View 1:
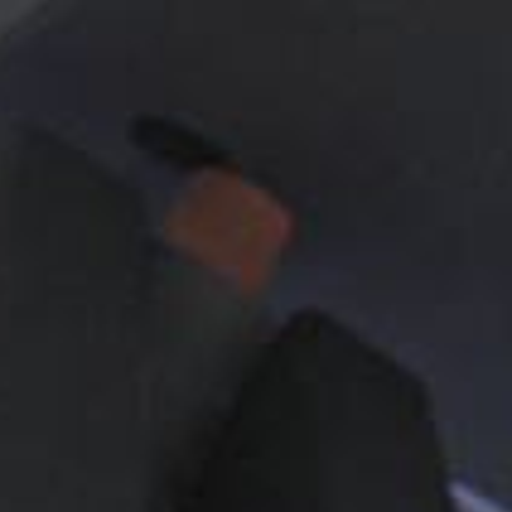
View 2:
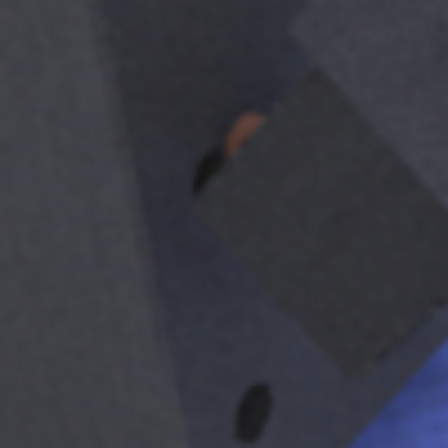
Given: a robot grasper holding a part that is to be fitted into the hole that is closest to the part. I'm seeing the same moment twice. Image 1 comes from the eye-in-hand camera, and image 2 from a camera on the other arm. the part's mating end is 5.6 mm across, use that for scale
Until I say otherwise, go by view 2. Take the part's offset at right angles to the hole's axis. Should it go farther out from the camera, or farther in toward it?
Farther in toward the camera, 0.8 mm.
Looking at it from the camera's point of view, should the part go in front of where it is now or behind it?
front
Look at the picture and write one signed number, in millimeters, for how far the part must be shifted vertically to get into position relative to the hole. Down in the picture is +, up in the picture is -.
+4.0 mm
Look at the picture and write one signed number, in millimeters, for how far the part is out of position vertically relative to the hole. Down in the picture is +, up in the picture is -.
-4.0 mm
